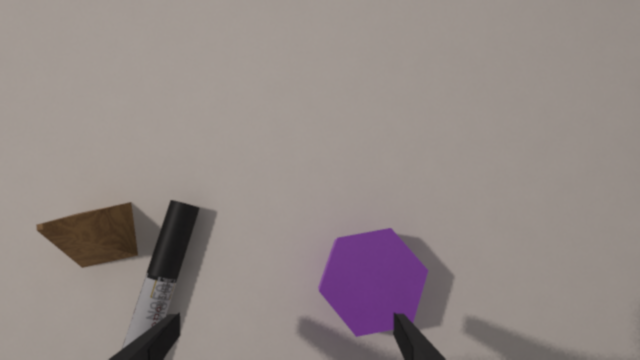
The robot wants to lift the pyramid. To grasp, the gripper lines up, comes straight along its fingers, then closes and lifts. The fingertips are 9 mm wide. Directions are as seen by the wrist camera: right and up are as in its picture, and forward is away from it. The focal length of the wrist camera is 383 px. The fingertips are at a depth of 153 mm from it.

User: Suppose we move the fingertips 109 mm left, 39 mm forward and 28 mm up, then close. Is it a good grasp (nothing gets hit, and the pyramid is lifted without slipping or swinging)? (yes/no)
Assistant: yes
